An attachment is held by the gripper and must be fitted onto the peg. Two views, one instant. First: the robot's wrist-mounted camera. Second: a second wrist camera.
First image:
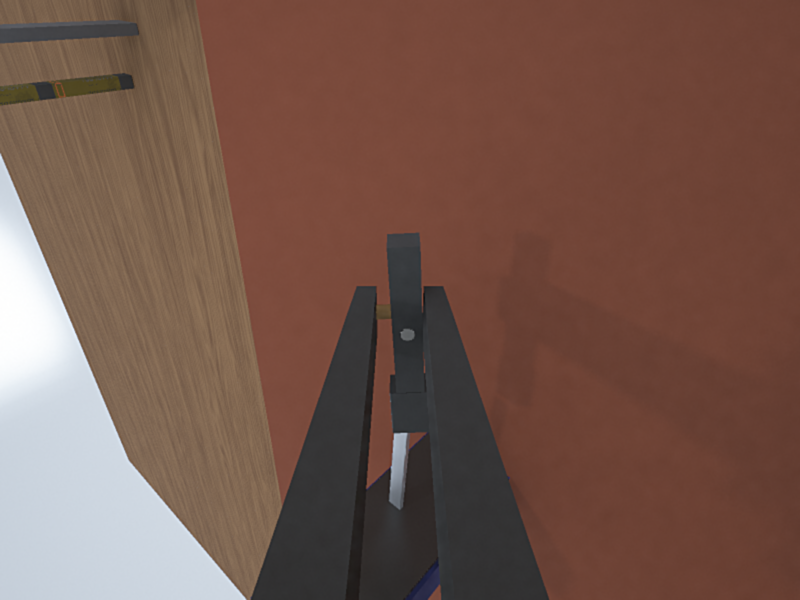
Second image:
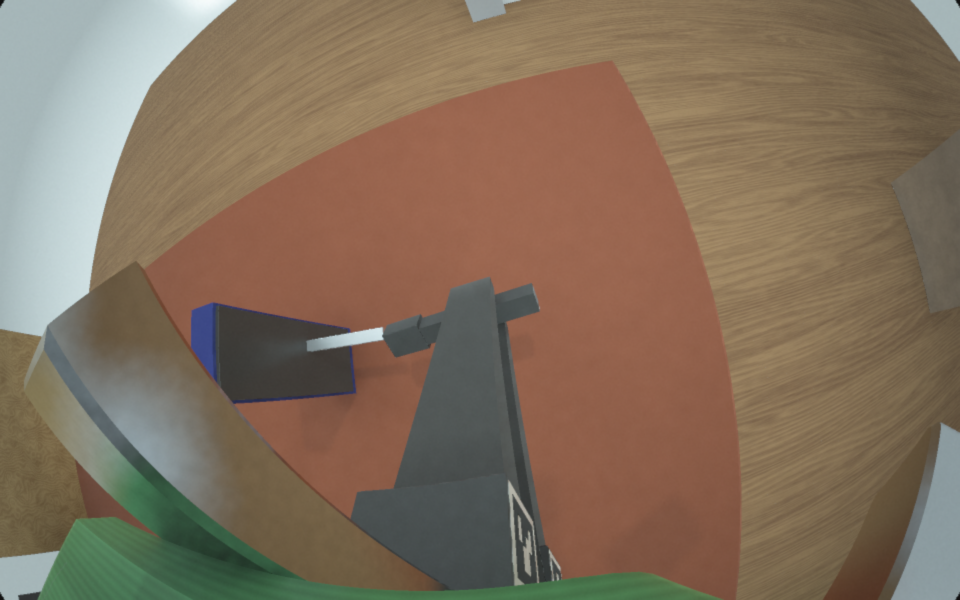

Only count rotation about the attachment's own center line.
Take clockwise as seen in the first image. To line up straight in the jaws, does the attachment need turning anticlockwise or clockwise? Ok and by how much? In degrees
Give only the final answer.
0°

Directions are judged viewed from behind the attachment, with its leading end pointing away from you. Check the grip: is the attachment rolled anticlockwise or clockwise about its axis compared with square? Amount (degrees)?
0°

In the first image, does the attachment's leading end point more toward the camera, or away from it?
Away
